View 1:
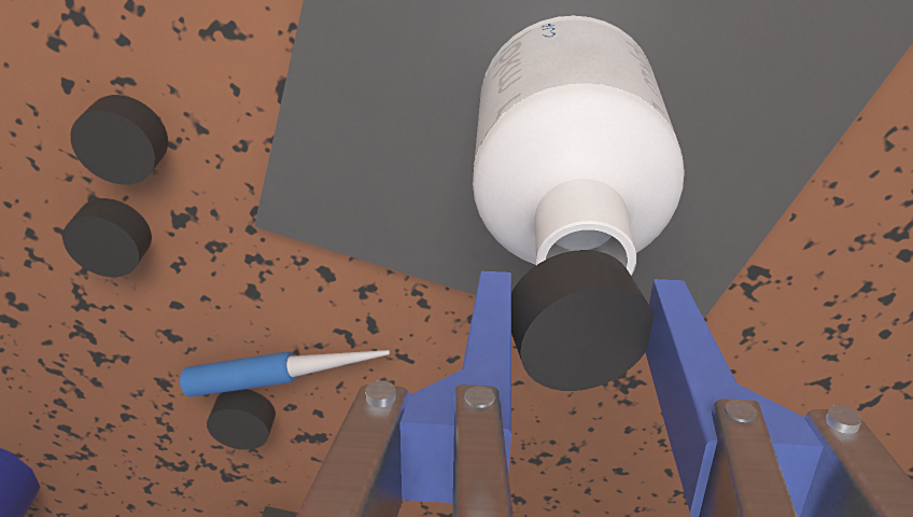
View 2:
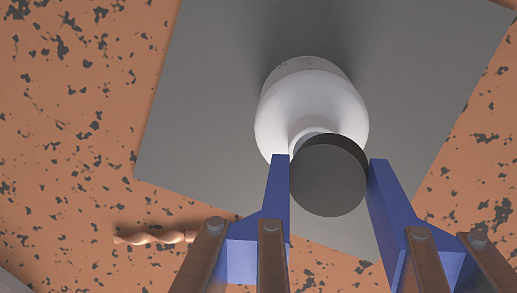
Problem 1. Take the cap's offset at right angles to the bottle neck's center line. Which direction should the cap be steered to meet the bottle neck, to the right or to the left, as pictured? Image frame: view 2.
It should be steered to the left.
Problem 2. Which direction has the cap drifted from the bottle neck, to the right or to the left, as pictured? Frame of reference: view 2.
It has drifted to the right.
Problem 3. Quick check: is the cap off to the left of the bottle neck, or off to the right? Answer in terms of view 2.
It's off to the right.
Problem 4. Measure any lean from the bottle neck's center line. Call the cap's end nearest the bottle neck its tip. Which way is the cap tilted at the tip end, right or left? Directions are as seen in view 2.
Right
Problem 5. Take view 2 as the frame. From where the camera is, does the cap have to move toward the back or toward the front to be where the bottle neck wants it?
front
